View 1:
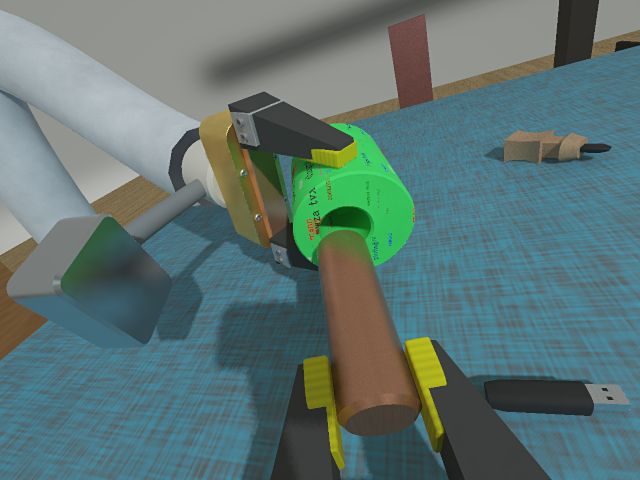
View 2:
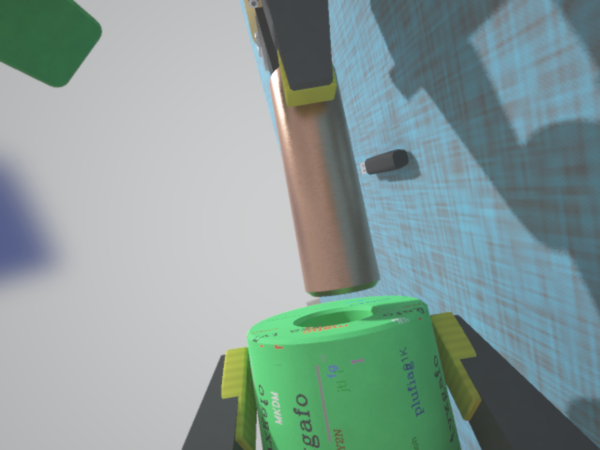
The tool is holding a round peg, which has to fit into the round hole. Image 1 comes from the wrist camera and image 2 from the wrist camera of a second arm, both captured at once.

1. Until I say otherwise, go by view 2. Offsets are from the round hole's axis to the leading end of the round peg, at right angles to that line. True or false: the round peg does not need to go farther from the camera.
False

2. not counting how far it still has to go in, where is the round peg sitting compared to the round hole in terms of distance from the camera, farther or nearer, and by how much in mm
nearer, 3.6 mm

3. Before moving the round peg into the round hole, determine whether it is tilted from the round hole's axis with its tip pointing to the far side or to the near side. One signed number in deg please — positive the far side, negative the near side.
0

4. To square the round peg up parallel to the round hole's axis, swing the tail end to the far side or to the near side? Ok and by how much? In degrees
0°
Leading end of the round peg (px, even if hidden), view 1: [341, 248]
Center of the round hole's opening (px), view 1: [345, 230]
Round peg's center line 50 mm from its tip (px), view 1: [360, 331]
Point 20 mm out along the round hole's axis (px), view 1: [352, 255]
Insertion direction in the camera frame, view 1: [-0.09, -0.61, 0.79]
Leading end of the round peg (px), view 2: [343, 290]
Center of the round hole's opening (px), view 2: [335, 315]
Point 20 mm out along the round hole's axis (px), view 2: [324, 258]
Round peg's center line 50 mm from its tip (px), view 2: [316, 153]
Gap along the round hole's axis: 8.3 mm
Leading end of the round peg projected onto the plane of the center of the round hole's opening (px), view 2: [348, 315]
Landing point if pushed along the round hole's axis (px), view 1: [339, 238]
